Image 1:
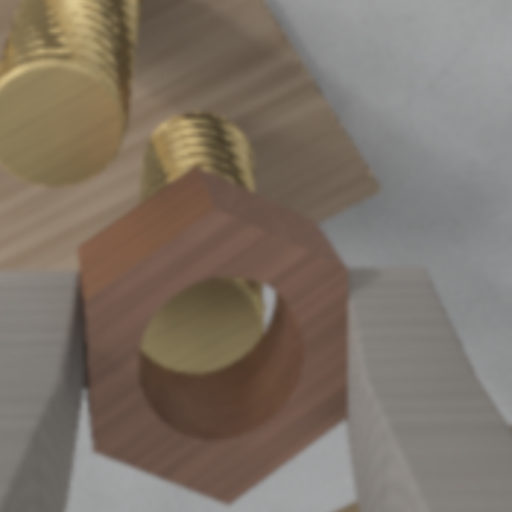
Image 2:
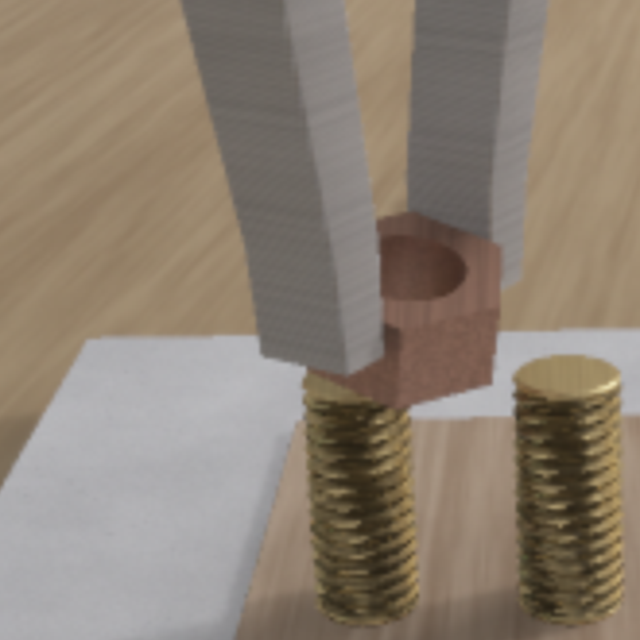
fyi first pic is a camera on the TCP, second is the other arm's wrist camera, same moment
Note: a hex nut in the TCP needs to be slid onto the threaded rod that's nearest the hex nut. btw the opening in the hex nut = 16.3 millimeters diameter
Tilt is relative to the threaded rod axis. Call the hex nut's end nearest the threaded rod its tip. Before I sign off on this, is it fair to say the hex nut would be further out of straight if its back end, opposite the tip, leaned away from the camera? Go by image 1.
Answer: No
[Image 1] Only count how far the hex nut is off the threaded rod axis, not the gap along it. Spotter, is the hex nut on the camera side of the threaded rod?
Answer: Yes
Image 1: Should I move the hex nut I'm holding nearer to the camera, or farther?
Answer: I should move it farther.
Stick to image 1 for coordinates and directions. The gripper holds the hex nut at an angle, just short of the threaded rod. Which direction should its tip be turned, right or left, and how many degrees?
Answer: Right, 8.6 degrees
